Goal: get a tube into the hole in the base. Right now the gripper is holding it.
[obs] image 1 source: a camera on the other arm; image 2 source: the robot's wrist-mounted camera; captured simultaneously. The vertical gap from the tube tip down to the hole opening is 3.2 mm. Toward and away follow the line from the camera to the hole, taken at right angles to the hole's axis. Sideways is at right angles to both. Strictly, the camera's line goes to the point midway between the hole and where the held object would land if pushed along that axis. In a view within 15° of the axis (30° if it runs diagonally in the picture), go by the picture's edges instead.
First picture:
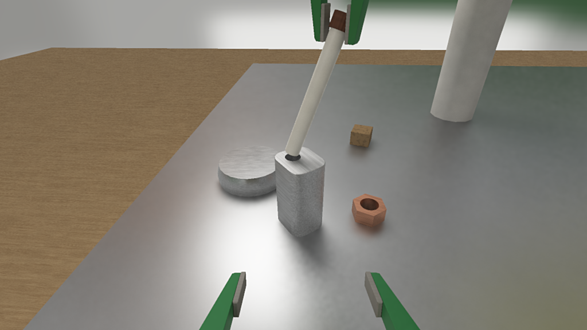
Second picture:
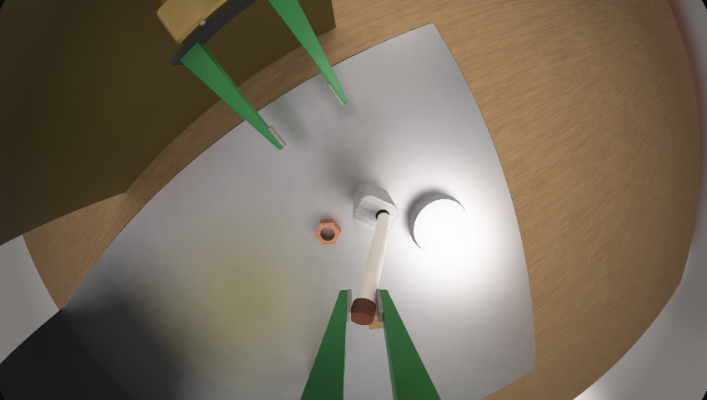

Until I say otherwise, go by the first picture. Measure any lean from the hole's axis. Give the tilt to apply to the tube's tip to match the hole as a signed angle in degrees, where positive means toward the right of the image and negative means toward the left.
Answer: +20°

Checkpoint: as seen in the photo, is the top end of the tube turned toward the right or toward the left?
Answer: right

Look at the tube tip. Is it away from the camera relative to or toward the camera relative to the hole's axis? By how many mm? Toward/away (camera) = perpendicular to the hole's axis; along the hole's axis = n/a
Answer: Away, 0.9 mm

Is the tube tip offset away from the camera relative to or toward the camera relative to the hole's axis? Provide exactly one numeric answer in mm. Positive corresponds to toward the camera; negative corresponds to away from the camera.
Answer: -0.9

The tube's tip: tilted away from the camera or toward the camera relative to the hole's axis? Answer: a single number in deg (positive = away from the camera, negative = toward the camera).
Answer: -7

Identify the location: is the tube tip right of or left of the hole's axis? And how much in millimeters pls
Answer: Left, 0.8 mm

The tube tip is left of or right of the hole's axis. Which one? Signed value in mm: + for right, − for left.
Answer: -0.8
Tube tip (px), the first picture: (291, 152)
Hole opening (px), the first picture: (292, 156)
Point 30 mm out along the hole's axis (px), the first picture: (292, 121)
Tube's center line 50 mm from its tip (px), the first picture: (315, 90)
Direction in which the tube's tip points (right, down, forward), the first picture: [-0.34, 0.85, 0.41]
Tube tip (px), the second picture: (384, 217)
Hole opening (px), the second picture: (382, 216)
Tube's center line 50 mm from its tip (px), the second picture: (375, 258)
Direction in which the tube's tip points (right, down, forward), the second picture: [0.22, -0.52, 0.83]
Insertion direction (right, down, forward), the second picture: [0.00, -0.25, 0.97]
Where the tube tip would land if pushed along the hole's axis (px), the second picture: (383, 216)
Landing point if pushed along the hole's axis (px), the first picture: (291, 156)
